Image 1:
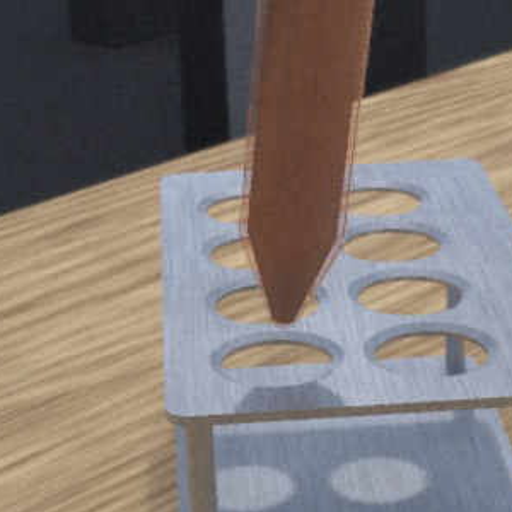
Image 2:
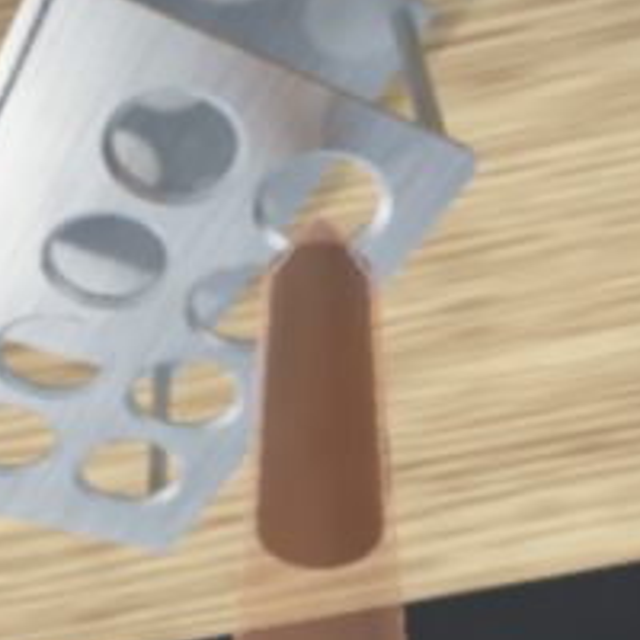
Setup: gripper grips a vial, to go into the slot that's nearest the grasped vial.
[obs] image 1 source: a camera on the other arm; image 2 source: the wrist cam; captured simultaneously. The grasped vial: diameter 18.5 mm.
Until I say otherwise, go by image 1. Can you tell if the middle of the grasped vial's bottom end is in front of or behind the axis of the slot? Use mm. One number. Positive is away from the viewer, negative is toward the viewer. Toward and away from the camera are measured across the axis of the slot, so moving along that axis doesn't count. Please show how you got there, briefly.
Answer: Image 1: tip at (282, 323), slot at (276, 357)
Image 2: tip at (319, 228), slot at (322, 206)
Let g be the gap along the axis, d the offset away from image 1's camera, and s the offset to the right in image 1
s ≈ 1.3 mm
In image 1 it looks 6.1 mm out along the axis: 0.91 g + 0.41 d = 6.1
In image 2 it looks -0.9 mm across the axis (right is positive): -0.63 d - 0.78 s = -0.9
Solving: g = 6.8 mm, d = -0.2 mm
Answer: -0.2

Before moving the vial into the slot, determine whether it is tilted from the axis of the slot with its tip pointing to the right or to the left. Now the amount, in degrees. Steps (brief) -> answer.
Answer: Tip at (282, 323)
50 mm back along its center line: (310, 47)
If it were straight, that would be at (272, 43)
The difference has a component of 38.1 px to the right
At about 6.09 px/mm, that's 38.1 / 6.09 = 6.3 mm
Its back end leans asin(6.3 / 50) = 7° that way, so its tip points to the left
Answer: Left, 7°

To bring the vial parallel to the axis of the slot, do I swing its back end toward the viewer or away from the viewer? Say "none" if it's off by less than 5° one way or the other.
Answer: none
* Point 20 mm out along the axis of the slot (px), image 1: (272, 253)
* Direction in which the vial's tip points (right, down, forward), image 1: [-0.09, 0.86, 0.50]
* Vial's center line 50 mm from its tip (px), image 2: (319, 444)
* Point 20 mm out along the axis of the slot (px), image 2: (332, 285)
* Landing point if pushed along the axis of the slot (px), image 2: (316, 203)
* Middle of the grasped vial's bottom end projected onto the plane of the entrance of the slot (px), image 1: (283, 358)

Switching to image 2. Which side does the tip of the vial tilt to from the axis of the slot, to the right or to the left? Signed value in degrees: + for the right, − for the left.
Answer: 4

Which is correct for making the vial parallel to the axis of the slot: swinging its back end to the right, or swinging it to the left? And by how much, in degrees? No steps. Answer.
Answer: Right, 4°

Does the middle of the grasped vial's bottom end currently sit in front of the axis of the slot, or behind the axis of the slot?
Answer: In front

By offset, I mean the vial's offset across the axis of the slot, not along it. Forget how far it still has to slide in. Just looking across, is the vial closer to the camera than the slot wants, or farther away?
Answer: closer
